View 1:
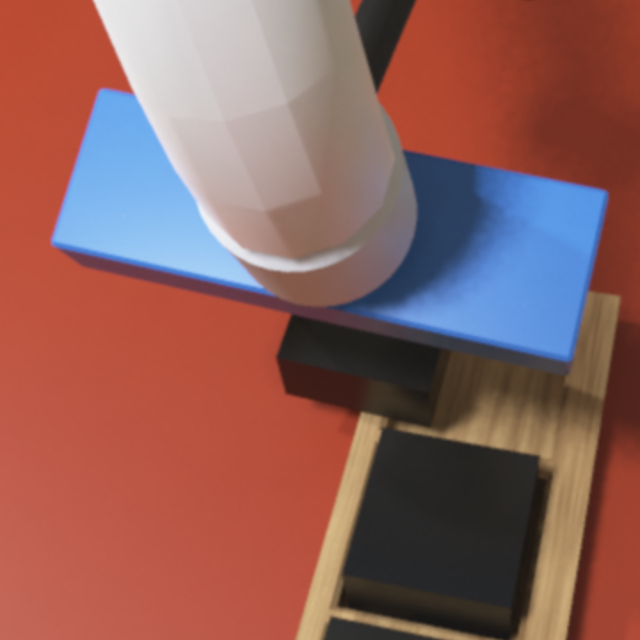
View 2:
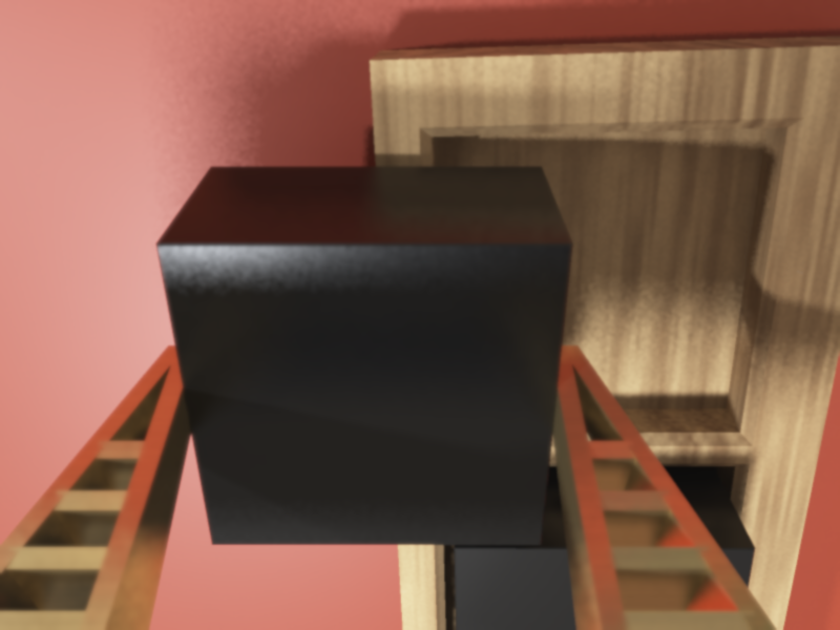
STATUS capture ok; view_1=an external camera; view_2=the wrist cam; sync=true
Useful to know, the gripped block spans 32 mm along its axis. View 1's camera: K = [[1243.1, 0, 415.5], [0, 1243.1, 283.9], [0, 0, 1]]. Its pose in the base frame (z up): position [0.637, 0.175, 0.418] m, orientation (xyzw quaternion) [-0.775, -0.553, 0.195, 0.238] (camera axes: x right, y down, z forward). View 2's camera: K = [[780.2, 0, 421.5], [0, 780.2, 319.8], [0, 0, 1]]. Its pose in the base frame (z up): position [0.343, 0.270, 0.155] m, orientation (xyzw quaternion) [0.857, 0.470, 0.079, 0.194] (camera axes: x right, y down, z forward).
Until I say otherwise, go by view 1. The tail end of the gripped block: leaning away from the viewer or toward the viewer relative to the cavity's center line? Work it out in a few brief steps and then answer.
Leading end at [377, 345]
10 mm back along its center line: [376, 334]
If it were straight, that would be at [375, 331]
The difference has a component of 2.5 px toward the viewer
At about 2.23 px/mm, that's 2.5 / 2.23 = 1.1 mm
Its tail end leans asin(1.1 / 10) = 6° that way, so its leading end points away from the viewer
So: Toward
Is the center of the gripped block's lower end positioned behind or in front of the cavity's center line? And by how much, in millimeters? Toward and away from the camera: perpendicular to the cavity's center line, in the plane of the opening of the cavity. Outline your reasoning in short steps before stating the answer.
View 1: leading end at [377, 345], cavity at [483, 370]
View 2: leading end at [380, 310], cavity at [598, 299]
Let g be the gap along the axis, d the offset away from view 1's camera, and s the offset to the right in view 1
s ≈ -39.4 mm
In view 1 it looks 8.8 mm out along the axis: 0.53 g + 0.85 d + 0.07 s = 8.8
In view 2 it looks -13.3 mm out along the axis: 0.41 g - 0.9 d + 0.14 s = -13.3
Solving: g = 4.6 mm, d = 10.7 mm
So: 10.7 mm behind
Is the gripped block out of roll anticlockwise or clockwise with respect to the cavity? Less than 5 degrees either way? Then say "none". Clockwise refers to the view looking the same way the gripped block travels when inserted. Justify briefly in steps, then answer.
Across its leading end, its midline runs from [307, 330] to [448, 362]
Matched to the cavity, that would run from [307, 332] to [449, 359]
So it's rolled about 2° clockwise
So: none
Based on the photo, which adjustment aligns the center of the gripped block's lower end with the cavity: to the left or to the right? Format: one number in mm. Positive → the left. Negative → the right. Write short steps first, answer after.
Leading end at [377, 345], cavity at [483, 370]
Gap along the axis ≈ 4.3 mm
Pushed straight in, it lands at [378, 352]
Its miss has a component of 103.7 px to the left
Scale that way ≈ 2.63 px/mm
Offset = 103.7 / 2.63 = 39.4 mm
So: -39.4
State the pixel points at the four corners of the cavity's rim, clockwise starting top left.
[421, 292], [576, 317], [550, 456], [385, 426]
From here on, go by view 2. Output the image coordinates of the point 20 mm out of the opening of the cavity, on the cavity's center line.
[618, 345]
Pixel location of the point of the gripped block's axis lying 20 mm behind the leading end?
[375, 369]
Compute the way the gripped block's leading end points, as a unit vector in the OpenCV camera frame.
[0.00, -0.50, 0.87]
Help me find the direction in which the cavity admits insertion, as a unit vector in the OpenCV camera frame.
[0.05, -0.41, 0.91]
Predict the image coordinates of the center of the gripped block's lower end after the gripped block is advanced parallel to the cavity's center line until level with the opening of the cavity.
[382, 301]
